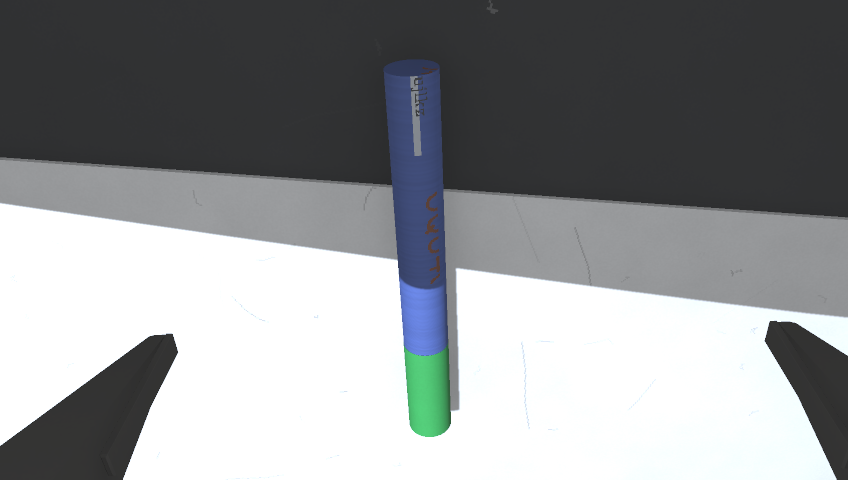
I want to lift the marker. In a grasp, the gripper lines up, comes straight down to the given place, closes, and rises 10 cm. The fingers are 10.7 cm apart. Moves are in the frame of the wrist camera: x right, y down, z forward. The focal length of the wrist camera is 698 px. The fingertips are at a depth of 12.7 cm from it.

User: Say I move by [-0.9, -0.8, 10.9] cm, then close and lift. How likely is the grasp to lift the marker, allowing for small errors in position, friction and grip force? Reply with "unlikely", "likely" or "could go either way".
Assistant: likely

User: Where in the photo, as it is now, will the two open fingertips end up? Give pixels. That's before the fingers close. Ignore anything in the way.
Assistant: [262, 273] and [579, 265]
